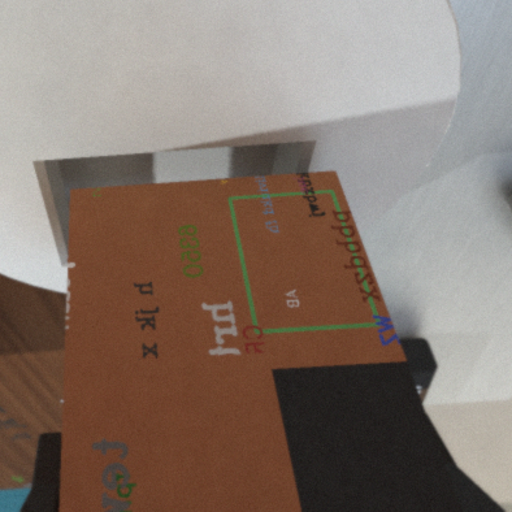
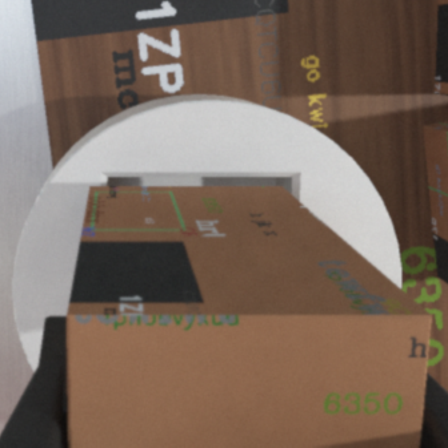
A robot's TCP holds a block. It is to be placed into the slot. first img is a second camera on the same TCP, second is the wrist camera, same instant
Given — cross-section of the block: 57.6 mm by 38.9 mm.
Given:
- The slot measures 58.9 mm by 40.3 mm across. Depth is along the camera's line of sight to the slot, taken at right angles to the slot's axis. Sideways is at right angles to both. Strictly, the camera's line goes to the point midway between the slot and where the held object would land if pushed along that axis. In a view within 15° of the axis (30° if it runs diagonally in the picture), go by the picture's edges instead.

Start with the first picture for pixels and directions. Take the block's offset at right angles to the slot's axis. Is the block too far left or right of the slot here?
right

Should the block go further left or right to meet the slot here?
left

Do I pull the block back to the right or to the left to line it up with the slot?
left
